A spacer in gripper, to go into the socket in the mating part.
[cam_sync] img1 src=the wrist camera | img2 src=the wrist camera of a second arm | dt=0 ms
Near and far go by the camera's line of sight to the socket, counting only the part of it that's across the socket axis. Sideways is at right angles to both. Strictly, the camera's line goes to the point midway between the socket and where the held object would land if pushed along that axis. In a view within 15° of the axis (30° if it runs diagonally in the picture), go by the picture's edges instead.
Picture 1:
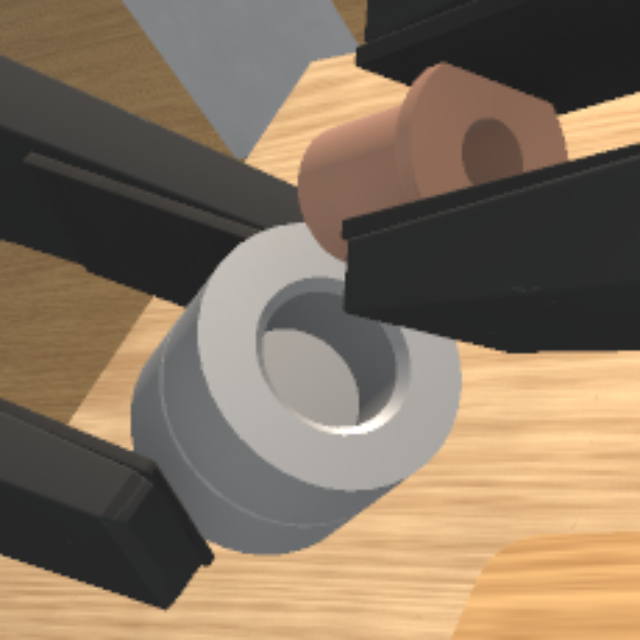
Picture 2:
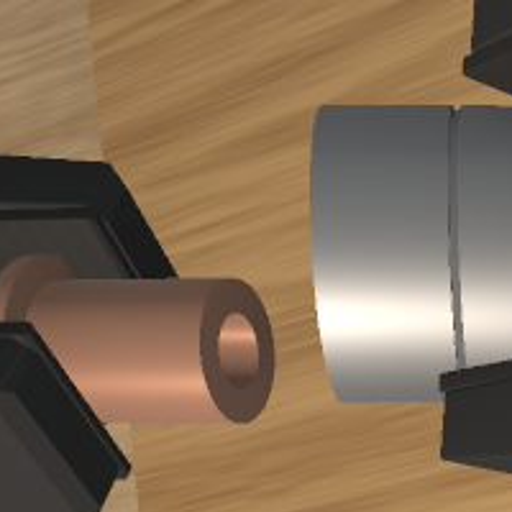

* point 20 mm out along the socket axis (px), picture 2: [113, 258]
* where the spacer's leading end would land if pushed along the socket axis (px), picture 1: [326, 231]
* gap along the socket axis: 7.4 mm
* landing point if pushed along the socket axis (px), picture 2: [324, 351]

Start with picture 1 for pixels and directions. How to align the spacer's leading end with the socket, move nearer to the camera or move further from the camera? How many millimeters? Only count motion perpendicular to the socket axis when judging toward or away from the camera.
nearer, 9.2 mm

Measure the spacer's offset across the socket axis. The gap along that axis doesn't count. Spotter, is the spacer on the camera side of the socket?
No
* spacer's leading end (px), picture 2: [238, 351]

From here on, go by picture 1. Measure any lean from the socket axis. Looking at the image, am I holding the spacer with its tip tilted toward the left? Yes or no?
Yes

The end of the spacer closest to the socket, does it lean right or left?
It leans left.
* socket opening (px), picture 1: [334, 355]
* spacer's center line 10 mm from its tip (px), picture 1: [422, 178]
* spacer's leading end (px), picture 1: [356, 196]
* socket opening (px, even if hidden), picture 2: [334, 257]
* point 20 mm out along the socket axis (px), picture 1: [423, 268]
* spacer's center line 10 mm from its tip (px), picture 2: [138, 351]
